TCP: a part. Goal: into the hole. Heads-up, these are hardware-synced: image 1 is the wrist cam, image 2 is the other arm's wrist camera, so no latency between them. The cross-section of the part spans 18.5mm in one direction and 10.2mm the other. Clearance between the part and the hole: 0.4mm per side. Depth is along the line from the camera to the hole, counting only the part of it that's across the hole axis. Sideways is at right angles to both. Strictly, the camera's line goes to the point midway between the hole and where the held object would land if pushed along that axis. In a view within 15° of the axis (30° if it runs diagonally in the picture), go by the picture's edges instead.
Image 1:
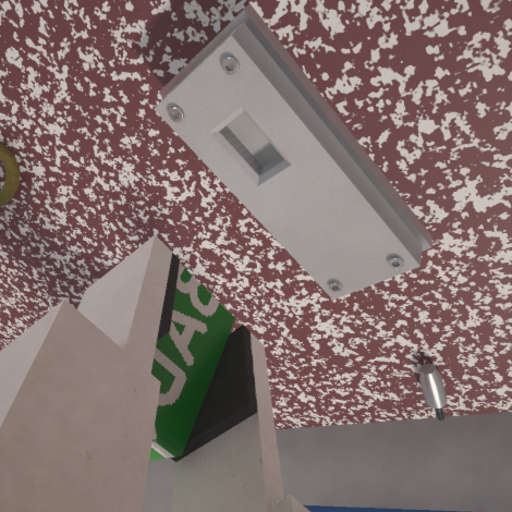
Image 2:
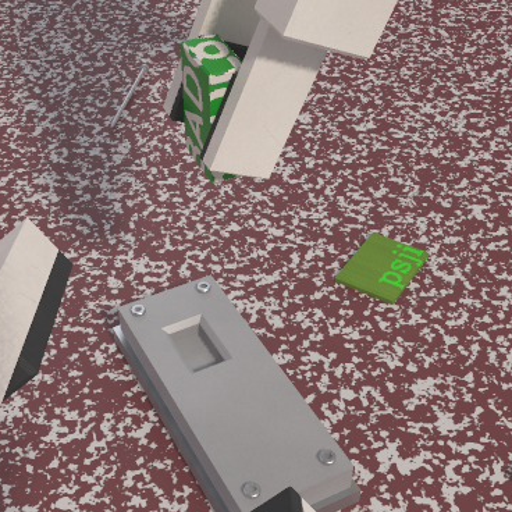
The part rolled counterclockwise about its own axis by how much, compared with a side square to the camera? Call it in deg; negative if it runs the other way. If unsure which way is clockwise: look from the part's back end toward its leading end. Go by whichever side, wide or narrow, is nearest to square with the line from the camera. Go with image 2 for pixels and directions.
23
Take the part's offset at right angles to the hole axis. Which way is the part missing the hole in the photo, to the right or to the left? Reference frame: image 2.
It's missing it to the right.
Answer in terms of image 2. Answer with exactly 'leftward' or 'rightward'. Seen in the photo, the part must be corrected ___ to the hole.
leftward
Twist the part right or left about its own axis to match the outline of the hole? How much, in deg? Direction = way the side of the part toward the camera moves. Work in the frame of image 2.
3° right
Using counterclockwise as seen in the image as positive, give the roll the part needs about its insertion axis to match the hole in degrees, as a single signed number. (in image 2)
3
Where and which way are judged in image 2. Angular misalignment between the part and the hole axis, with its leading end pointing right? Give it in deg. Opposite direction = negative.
0
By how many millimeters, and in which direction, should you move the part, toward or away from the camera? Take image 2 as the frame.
3.0 mm toward the camera
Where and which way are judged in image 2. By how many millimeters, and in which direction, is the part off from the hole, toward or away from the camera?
3.0 mm away from the camera
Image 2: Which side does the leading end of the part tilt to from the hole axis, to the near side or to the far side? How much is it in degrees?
1° to the far side
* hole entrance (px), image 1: (250, 148)
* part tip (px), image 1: (190, 294)
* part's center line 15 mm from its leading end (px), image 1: (162, 350)
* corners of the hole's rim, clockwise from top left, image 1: (217, 134), (241, 115), (283, 162), (257, 179)
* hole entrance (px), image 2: (196, 343)
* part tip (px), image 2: (215, 162)
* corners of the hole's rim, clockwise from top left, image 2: (168, 330), (198, 319), (224, 356), (193, 368)
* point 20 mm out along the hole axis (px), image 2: (193, 298)
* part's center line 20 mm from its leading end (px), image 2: (214, 96)
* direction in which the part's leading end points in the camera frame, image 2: [0.01, 0.68, 0.73]
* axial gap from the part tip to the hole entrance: 0.0677 m
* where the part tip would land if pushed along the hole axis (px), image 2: (221, 335)
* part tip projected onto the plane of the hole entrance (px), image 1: (272, 135)
